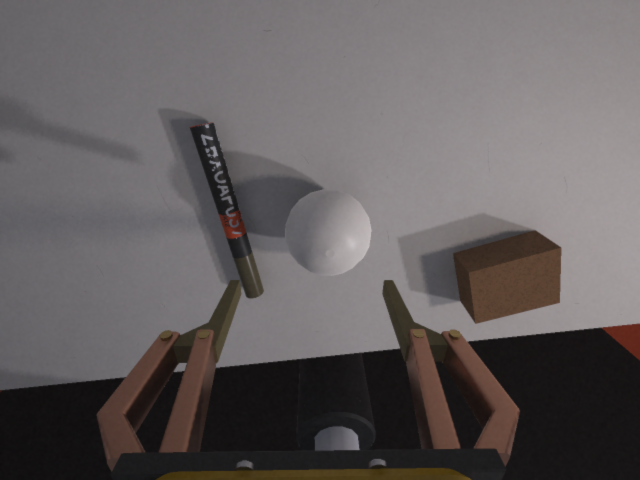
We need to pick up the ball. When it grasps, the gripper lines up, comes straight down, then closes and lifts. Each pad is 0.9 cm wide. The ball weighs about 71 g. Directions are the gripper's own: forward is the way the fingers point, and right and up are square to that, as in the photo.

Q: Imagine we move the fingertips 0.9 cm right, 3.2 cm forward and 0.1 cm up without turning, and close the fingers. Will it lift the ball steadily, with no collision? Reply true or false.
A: false
